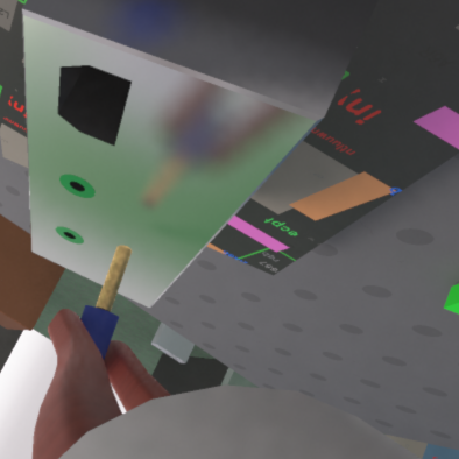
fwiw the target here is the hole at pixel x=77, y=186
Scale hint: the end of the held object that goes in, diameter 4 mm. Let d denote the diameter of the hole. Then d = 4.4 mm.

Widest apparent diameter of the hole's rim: 17 px
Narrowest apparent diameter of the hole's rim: 8 px

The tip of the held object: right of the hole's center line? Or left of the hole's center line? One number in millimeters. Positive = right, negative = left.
18.3

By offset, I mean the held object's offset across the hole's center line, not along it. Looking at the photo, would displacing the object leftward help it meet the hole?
Yes
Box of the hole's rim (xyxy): [69, 181, 85, 191]
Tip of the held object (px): (125, 247)
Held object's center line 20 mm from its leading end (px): (99, 318)
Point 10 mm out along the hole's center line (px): (59, 218)

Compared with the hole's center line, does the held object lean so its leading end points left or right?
Left
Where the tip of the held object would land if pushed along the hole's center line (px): (136, 225)
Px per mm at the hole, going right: 3.9

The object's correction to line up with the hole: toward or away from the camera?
Toward
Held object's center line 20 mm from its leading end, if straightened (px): (91, 312)

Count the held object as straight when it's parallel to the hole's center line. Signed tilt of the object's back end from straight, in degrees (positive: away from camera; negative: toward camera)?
+8°

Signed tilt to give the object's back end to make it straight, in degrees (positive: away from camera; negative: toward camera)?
-8°
